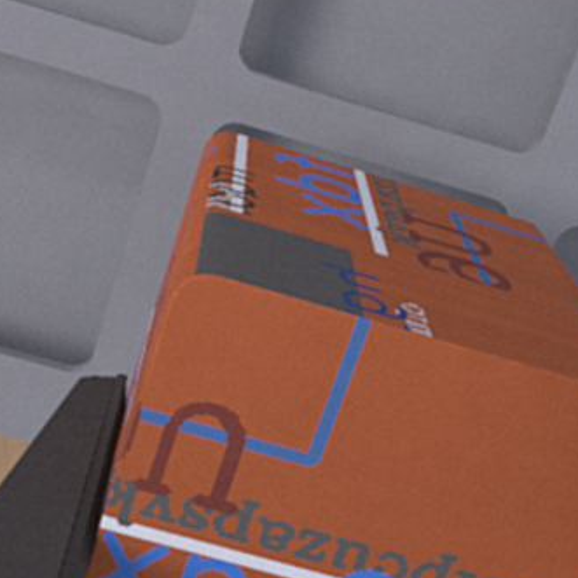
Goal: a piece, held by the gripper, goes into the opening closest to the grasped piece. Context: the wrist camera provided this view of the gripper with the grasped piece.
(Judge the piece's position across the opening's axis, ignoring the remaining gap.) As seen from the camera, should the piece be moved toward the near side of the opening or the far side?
far
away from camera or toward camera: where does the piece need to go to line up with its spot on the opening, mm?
away from camera, 4.6 mm
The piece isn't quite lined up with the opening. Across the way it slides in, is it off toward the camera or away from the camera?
toward
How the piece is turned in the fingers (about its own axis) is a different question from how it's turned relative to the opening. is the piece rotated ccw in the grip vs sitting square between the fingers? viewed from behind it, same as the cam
no
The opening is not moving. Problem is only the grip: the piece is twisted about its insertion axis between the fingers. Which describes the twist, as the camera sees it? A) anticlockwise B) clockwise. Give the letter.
B
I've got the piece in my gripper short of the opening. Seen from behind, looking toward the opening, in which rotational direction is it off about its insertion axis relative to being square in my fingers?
Clockwise
